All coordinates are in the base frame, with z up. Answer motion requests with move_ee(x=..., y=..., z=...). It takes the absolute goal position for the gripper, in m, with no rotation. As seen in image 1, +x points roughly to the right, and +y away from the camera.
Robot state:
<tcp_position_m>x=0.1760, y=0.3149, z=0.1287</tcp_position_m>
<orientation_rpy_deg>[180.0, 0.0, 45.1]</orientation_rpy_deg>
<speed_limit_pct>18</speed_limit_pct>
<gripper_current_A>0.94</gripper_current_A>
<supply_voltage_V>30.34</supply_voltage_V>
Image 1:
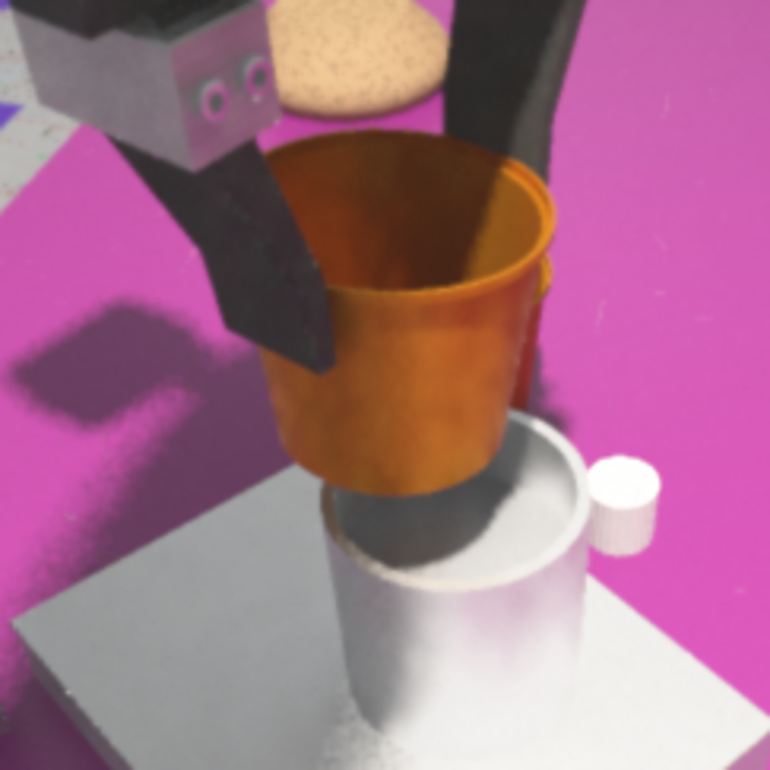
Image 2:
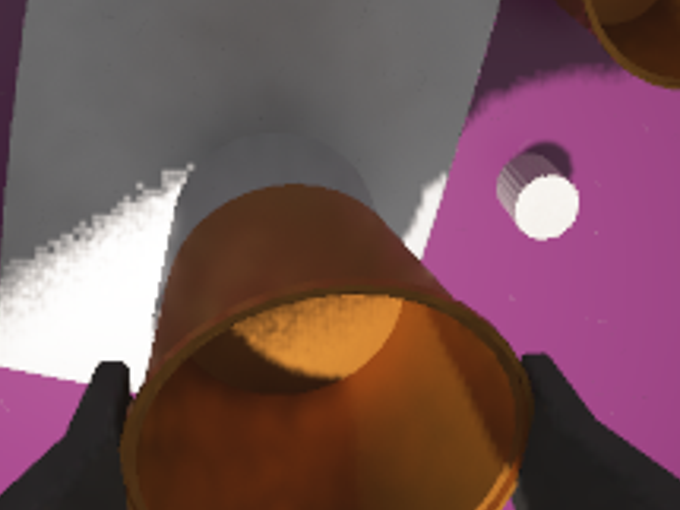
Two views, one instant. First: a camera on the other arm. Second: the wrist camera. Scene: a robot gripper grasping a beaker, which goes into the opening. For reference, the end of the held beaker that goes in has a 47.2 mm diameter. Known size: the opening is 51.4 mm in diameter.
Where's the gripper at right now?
x=0.1760, y=0.3149, z=0.1287
